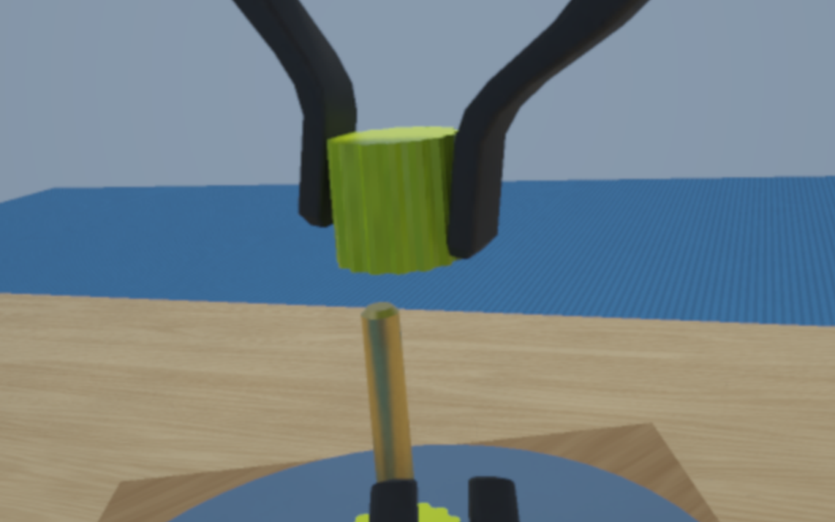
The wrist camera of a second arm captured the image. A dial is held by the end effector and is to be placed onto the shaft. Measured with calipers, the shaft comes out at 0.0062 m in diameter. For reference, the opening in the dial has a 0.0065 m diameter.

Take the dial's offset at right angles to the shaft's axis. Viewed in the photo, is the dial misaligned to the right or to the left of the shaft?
Right
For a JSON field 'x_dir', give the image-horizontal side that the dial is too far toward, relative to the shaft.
right
